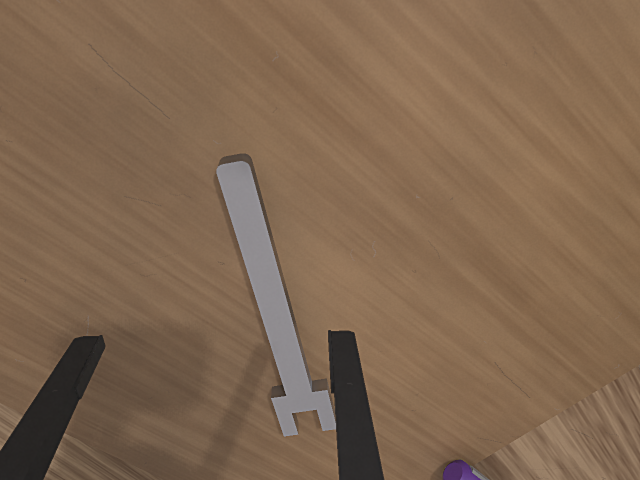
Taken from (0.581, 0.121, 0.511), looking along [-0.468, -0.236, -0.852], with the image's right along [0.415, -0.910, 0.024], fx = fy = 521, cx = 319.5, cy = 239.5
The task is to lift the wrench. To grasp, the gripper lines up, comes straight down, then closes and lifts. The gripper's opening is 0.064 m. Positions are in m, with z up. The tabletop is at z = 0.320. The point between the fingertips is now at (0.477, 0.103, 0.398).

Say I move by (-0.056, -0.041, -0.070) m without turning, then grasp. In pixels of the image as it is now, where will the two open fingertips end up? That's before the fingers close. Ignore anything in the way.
(214, 346) and (350, 343)

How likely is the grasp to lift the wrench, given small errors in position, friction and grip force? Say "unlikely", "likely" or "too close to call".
too close to call

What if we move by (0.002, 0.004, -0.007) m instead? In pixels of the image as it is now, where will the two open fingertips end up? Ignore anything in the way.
(99, 317) and (317, 312)

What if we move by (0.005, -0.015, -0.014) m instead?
(171, 311) and (376, 307)

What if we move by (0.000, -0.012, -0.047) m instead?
(178, 262) and (351, 258)

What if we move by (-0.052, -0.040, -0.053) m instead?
(209, 366) and (355, 363)

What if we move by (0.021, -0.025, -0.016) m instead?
(218, 280) and (429, 276)

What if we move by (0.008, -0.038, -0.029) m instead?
(250, 297) and (435, 293)

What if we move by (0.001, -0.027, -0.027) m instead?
(211, 309) and (398, 305)
